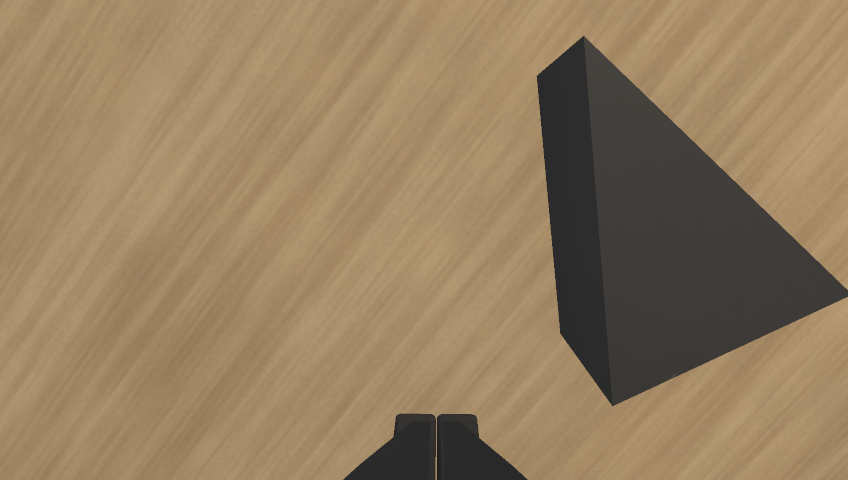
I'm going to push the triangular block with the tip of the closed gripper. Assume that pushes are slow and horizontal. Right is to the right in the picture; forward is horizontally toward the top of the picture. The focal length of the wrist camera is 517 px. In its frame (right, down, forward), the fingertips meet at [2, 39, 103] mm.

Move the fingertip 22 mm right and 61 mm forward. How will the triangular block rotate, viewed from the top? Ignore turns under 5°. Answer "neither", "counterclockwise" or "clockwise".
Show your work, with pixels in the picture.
The push goes from [436, 433] to [558, 121].
In the picture, it goes mostly up.
The center of mass is at [638, 235]. Projected to the push's height, it's at [628, 232].
The push's line passes left of the center of mass.
Pushing up, left of the center of mass, turns it clockwise.
Answer: clockwise

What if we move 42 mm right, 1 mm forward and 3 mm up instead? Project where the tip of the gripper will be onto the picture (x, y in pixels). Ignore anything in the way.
[654, 438]
